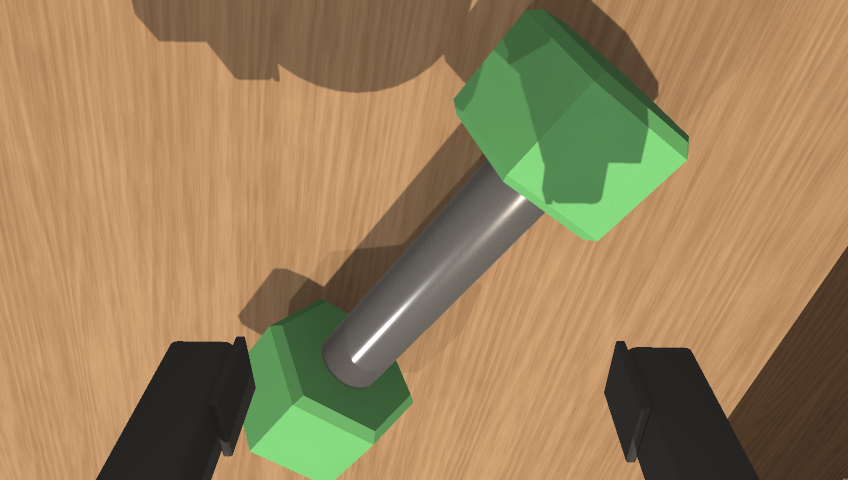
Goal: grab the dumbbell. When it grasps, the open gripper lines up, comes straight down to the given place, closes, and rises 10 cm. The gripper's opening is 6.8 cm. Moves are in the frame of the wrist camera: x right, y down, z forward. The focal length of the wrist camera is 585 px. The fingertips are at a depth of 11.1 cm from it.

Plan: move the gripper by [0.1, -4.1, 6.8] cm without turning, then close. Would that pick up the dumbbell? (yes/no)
no

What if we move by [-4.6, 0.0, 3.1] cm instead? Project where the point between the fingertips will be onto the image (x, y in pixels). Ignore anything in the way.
[239, 337]

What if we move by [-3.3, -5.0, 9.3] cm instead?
[332, 163]

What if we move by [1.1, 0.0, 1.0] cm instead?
[480, 353]
